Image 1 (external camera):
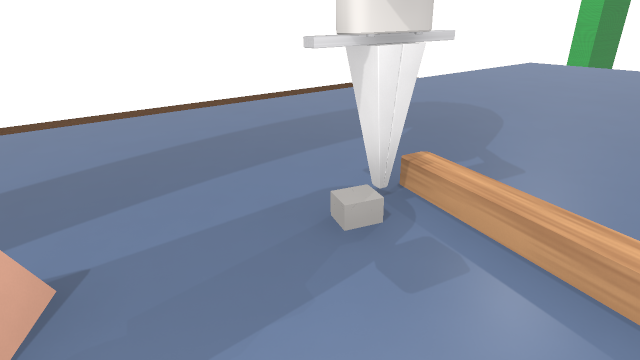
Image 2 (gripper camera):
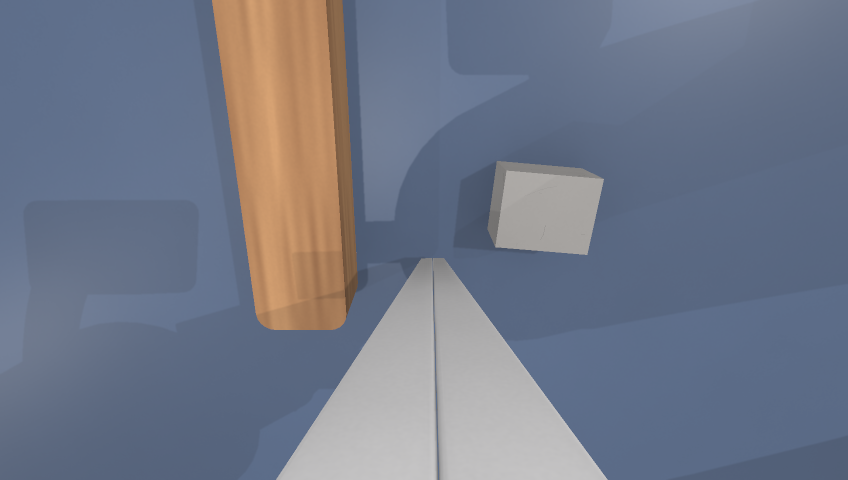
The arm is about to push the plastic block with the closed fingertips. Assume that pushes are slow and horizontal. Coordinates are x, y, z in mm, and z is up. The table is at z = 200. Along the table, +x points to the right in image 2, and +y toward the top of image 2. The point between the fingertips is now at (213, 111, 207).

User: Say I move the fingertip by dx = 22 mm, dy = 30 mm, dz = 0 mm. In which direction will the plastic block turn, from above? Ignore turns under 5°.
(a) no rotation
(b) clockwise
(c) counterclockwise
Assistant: b

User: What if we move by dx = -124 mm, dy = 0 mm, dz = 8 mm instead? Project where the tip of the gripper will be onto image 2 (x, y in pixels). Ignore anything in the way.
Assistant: (6, 278)

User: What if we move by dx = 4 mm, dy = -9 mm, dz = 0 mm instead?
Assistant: (445, 296)
